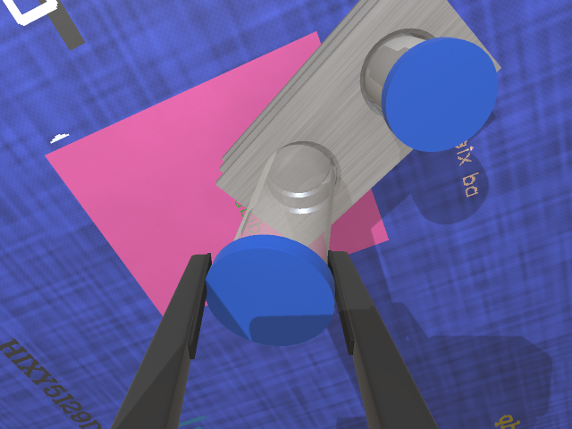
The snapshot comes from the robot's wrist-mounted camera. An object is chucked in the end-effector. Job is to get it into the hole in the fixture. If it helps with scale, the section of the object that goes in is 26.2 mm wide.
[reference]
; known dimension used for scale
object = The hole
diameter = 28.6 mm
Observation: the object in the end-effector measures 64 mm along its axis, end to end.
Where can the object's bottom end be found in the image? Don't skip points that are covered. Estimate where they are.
[299, 176]
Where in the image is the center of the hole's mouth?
[302, 179]
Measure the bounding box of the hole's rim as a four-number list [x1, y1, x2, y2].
[266, 144, 337, 210]
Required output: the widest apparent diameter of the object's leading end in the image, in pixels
64 px
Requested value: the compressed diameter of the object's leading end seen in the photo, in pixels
57 px
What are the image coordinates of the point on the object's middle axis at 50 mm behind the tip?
[277, 263]
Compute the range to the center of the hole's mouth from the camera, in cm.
16.7 cm
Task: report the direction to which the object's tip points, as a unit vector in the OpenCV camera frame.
[0.16, -0.54, 0.83]
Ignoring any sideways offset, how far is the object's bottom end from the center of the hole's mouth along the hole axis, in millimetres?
13 mm
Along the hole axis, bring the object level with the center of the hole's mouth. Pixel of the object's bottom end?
[297, 163]
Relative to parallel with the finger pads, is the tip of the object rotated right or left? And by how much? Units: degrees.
right, 10.9 degrees
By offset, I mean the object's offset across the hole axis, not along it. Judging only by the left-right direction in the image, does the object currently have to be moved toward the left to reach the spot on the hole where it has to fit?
No
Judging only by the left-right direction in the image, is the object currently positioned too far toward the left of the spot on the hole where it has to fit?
Yes
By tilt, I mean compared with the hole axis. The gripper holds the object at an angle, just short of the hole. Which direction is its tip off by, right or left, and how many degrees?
Right, 11.6 degrees
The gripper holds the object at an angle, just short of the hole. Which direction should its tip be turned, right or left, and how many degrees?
Left, 11.6 degrees
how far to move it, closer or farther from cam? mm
farther, 7 mm
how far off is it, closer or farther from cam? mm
closer, 7 mm
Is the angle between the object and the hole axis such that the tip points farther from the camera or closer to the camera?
closer
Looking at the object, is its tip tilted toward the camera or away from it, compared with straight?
toward
